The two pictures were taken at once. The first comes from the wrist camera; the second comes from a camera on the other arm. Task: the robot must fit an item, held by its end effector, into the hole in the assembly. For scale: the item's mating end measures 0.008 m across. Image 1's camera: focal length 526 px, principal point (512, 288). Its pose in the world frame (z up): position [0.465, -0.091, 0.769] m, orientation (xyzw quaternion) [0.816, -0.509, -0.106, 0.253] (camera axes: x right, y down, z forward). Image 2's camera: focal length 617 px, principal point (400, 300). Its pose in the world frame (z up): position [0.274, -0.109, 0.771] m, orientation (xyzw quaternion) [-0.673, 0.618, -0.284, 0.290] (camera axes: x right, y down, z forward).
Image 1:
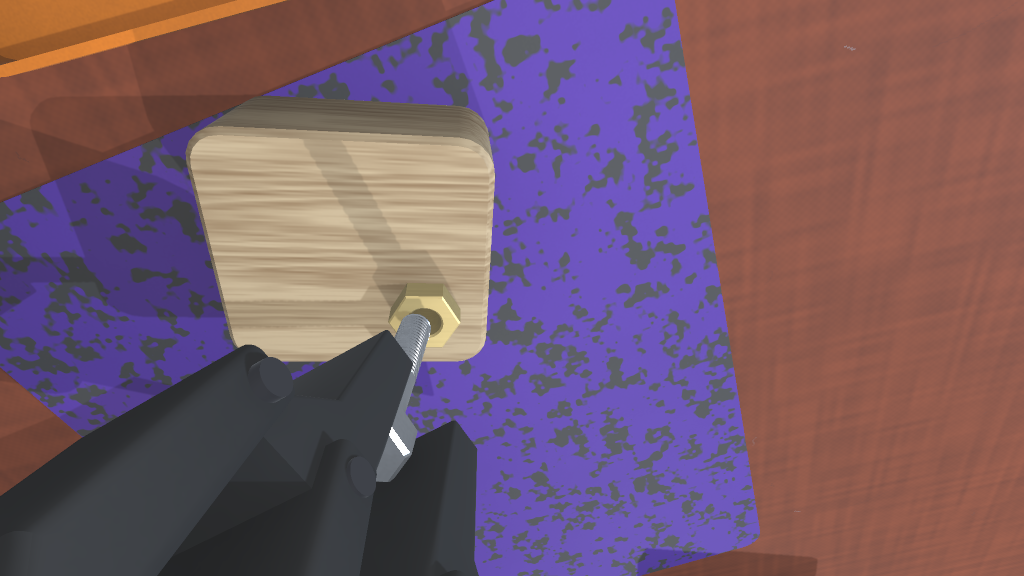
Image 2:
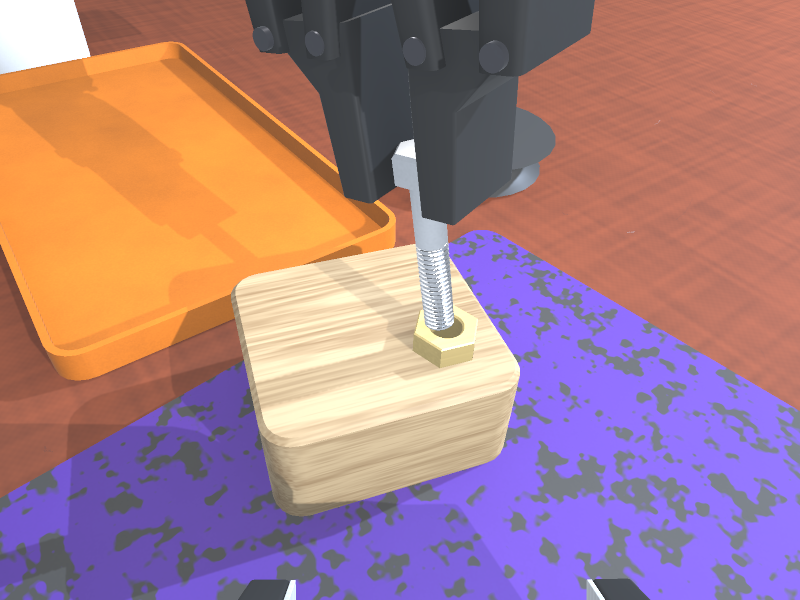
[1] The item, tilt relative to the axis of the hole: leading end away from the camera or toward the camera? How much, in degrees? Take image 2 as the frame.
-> toward, 5°
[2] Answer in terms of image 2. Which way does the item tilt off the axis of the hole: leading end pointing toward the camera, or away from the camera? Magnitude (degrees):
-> toward, 5°
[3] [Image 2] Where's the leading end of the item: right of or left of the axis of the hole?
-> left
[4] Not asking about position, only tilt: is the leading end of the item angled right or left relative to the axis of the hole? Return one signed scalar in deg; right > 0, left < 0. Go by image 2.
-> +9
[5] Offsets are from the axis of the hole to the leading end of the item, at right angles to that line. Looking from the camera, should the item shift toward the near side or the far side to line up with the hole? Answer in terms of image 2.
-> Far side
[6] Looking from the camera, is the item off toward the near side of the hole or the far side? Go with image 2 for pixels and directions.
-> Near side
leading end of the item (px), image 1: (415, 327)
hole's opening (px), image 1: (424, 323)
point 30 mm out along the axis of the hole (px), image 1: (416, 406)
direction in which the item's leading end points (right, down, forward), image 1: [0.00, -0.38, 0.92]
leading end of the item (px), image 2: (439, 321)
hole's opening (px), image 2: (446, 325)
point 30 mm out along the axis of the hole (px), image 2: (456, 232)
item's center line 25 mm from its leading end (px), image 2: (431, 238)
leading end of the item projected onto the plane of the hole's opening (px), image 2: (439, 326)
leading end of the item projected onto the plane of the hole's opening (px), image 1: (416, 322)
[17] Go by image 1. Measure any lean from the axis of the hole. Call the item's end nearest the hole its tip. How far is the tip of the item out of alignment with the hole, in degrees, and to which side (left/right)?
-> 6 degrees, right
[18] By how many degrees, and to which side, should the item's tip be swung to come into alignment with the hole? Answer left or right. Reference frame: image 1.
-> 6 degrees, left
